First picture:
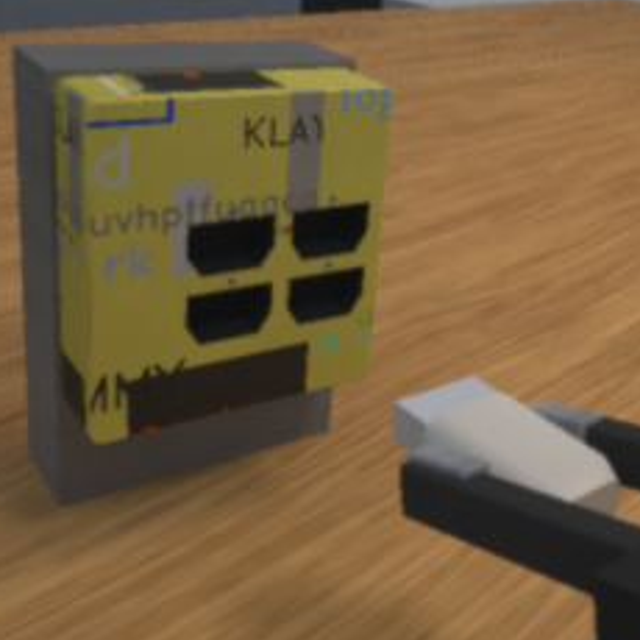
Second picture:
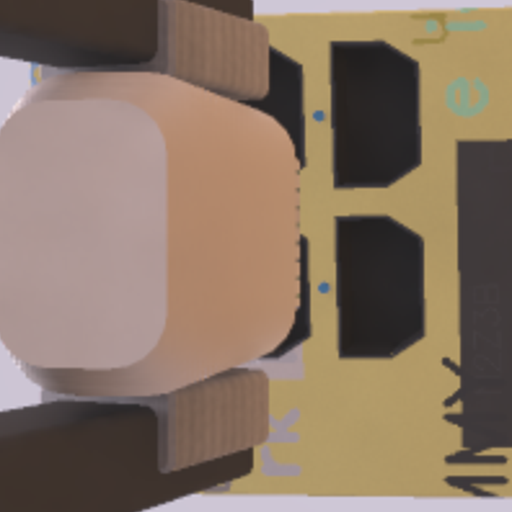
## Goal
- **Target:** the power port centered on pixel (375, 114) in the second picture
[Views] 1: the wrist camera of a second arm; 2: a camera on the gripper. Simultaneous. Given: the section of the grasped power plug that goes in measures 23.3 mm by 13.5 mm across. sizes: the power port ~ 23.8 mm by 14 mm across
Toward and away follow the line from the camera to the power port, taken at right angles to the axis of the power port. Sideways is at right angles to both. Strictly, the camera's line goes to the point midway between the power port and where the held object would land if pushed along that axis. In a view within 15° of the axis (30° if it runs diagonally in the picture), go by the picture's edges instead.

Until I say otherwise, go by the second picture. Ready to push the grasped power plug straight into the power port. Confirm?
No. Tilt the grasped power plug's rear end 5.3 deg down in the image, pivoting on its tip. Shift the grasped power plug 3.3 mm right and 13.8 mm up in the image. Then slide it straight in.
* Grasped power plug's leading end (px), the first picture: (431, 413)
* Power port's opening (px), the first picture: (325, 296)
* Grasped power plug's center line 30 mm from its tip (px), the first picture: (524, 478)
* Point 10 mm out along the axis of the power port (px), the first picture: (343, 309)
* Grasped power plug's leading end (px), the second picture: (242, 234)
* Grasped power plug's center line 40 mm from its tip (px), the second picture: (112, 234)
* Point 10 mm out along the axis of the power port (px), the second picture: (365, 114)
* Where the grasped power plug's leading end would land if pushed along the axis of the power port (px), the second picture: (357, 195)
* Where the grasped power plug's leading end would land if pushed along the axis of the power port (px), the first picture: (283, 292)
